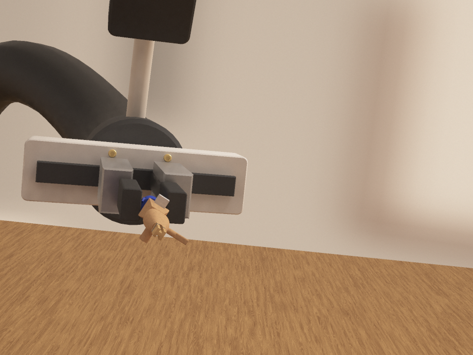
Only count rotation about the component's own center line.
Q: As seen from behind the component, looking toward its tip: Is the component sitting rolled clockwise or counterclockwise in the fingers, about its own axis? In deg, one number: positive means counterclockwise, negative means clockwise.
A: 28

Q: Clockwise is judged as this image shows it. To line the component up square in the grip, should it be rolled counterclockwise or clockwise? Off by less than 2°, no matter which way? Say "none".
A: Counterclockwise

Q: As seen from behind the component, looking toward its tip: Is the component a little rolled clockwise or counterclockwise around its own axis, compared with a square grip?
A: Counterclockwise
